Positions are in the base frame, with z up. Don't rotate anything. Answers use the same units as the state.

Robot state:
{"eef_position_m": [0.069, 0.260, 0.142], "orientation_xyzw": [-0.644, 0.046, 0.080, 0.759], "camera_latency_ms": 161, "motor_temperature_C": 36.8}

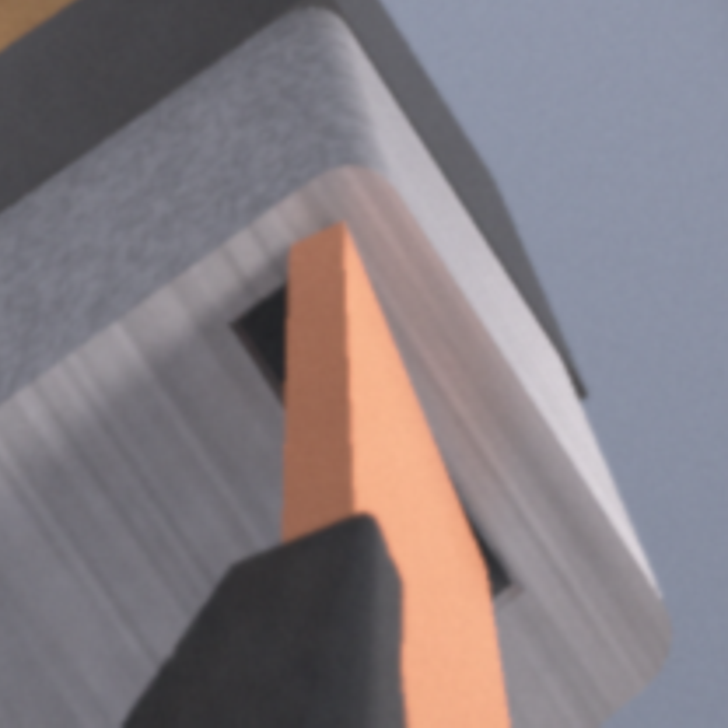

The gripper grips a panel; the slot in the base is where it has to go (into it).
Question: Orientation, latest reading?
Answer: [-0.644, 0.046, 0.080, 0.759]
